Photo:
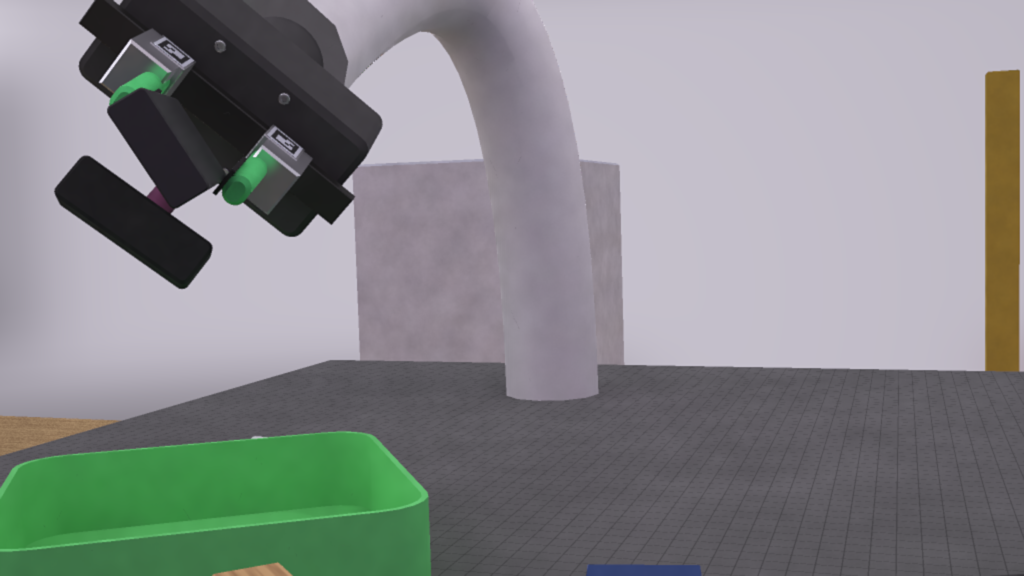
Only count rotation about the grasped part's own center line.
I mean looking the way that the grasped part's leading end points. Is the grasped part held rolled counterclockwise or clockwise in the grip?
Counterclockwise

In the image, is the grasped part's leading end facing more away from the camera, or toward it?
Toward

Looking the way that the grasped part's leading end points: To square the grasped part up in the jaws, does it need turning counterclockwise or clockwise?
Clockwise
